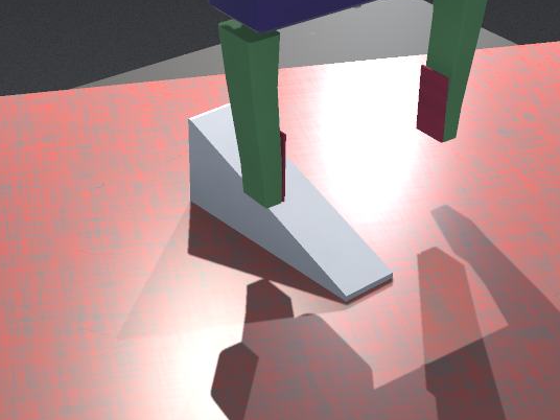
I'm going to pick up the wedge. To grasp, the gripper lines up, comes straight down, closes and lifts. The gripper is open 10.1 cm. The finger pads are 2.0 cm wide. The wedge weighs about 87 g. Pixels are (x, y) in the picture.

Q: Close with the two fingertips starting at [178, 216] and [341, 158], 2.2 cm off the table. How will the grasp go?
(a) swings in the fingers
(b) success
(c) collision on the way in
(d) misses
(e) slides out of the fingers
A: b
